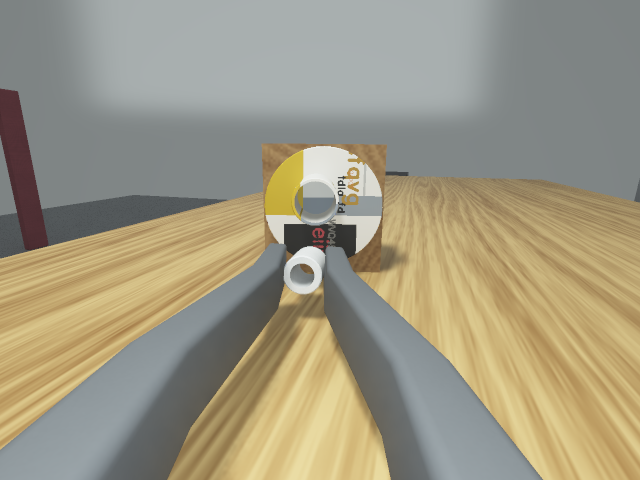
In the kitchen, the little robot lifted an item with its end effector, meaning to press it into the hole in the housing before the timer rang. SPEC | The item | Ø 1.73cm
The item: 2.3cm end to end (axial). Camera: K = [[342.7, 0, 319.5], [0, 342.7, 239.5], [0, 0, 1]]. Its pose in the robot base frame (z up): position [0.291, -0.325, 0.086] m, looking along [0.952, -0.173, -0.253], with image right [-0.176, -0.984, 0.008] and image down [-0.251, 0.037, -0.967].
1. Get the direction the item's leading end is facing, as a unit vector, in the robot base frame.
[0.95, -0.30, -0.10]
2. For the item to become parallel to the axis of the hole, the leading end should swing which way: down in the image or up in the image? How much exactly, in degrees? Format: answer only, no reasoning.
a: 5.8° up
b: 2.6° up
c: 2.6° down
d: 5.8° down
a
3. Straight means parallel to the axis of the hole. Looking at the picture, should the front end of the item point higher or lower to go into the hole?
higher
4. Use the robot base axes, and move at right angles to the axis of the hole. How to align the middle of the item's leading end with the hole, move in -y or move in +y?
-y
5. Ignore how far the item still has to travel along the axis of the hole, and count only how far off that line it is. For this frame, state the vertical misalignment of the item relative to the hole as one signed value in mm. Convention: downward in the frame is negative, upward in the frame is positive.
-30.0 mm
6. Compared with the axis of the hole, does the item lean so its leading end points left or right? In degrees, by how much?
Right, 7.3°
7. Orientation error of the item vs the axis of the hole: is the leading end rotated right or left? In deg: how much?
Right, 7.3°
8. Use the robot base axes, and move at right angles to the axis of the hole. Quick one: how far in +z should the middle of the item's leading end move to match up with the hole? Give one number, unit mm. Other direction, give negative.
+30.0
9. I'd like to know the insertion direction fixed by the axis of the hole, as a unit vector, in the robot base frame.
[0.98, -0.18, 0.00]
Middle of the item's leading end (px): [310, 263]
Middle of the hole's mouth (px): [315, 202]
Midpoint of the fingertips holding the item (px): [305, 265]
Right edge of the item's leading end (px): [327, 264]
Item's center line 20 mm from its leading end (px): [303, 273]
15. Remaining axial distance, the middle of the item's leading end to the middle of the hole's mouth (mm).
Unclear from nearly end-on: roughly 0 to 6 mm. A look from the side would settle it.
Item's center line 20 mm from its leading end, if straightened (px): [309, 278]
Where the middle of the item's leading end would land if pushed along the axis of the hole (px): [310, 261]
